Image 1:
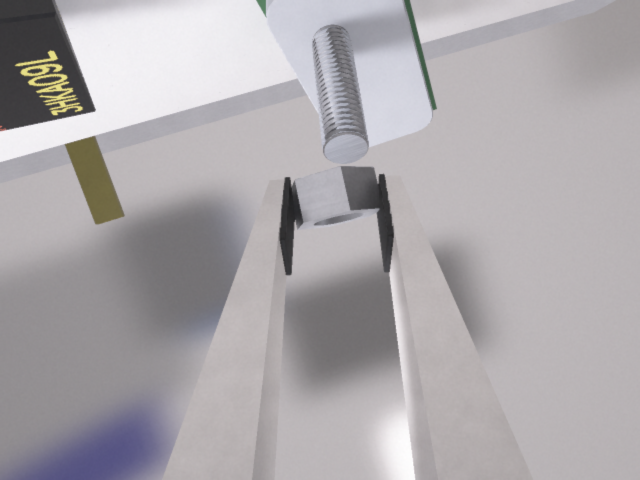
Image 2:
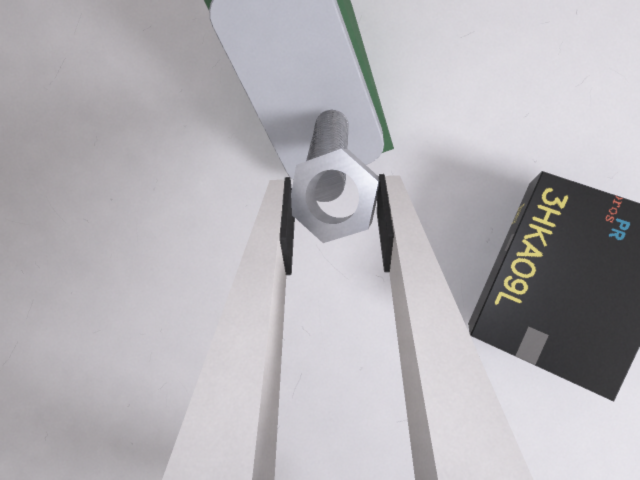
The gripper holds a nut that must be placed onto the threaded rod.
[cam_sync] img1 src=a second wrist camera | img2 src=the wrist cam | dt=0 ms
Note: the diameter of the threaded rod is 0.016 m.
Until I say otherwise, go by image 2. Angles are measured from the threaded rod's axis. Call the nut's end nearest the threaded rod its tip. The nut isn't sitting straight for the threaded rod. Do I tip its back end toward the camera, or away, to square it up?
Away
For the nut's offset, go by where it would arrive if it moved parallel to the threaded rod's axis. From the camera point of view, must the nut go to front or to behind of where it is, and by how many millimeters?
To behind, 3 mm
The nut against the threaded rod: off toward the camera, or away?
toward the camera
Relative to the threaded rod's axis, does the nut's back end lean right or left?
left
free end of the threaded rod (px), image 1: (345, 149)
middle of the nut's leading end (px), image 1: (330, 178)
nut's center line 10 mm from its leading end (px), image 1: (336, 208)
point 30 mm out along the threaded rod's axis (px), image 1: (356, 226)
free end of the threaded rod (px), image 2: (323, 184)
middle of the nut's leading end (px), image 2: (339, 193)
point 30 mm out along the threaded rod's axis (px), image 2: (316, 232)
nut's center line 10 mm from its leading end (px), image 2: (334, 195)
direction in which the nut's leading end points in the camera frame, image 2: [0.20, -0.18, 0.96]
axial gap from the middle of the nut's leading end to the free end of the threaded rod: 10 mm
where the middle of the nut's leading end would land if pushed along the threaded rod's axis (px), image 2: (340, 179)
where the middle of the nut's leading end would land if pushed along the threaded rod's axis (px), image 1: (327, 155)
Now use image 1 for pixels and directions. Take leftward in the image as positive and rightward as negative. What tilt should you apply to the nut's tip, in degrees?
-5°
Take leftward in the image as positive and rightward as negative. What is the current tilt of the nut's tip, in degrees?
5°
